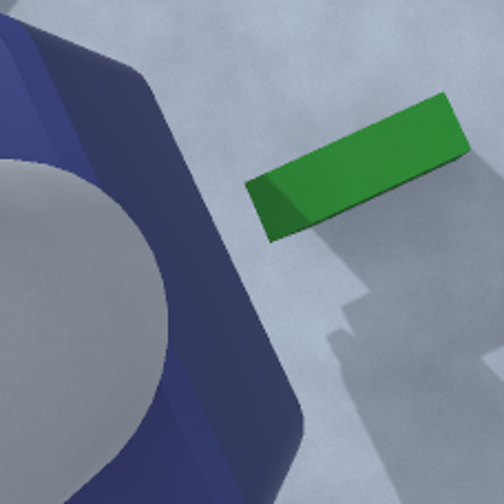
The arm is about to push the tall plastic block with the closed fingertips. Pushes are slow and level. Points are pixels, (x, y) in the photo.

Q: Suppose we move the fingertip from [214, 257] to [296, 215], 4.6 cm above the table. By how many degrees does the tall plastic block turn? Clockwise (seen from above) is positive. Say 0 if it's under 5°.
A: 0
